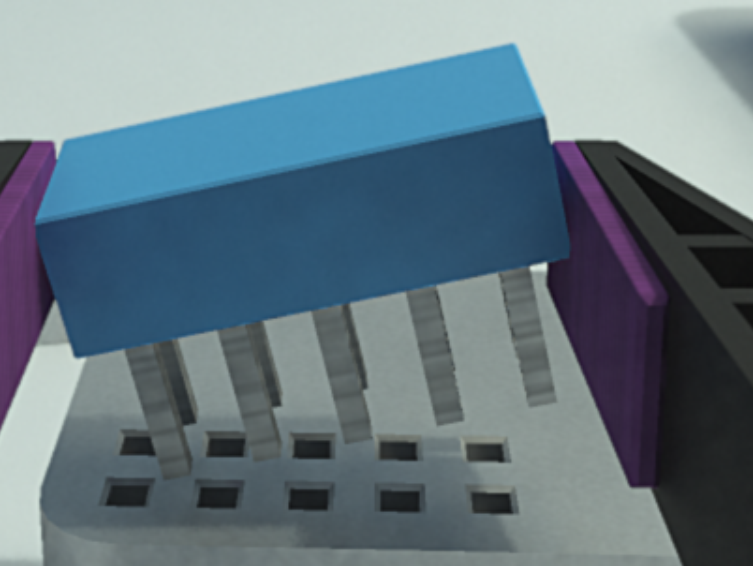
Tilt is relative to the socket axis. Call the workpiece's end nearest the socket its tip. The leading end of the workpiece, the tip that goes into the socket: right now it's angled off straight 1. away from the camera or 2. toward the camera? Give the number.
1
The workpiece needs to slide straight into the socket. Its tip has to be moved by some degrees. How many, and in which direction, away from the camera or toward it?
2 degrees, toward the camera.
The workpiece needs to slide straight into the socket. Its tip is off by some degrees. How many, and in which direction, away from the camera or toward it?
2 degrees, away from the camera.
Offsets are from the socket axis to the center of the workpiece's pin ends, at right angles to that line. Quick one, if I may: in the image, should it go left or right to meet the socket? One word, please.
left
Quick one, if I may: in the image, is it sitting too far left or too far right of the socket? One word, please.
right
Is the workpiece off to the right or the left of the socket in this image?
The right
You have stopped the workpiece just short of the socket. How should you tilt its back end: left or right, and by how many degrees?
Right, 13°
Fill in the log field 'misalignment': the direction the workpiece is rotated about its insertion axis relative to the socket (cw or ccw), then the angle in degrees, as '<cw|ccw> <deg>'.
ccw 2
